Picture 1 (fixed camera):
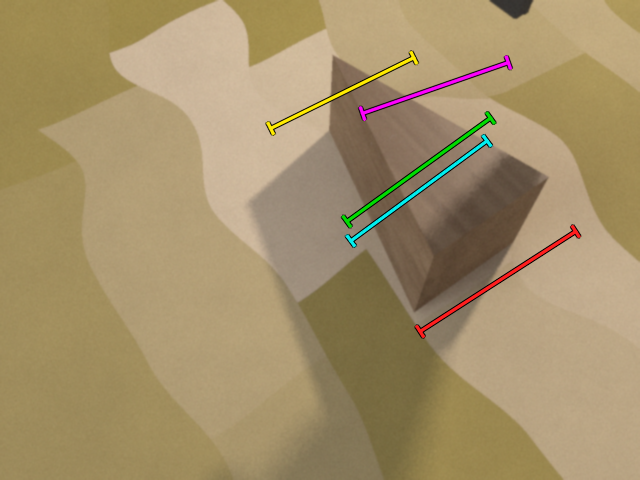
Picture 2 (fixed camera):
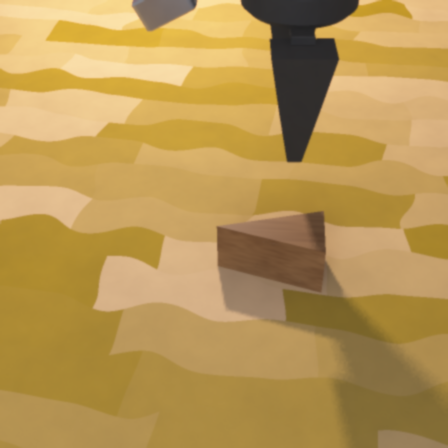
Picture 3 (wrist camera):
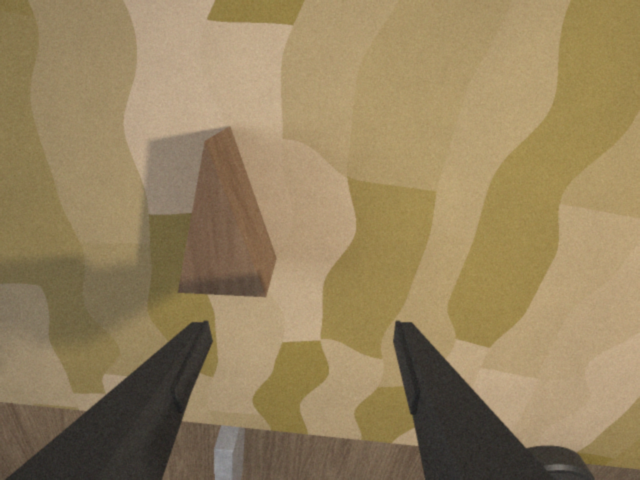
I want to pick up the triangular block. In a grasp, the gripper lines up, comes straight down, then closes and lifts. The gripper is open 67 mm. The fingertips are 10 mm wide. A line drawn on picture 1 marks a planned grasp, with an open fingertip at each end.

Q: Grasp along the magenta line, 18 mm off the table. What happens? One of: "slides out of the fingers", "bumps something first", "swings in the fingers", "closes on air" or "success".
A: bumps something first

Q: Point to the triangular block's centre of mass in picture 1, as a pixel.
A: (424, 192)
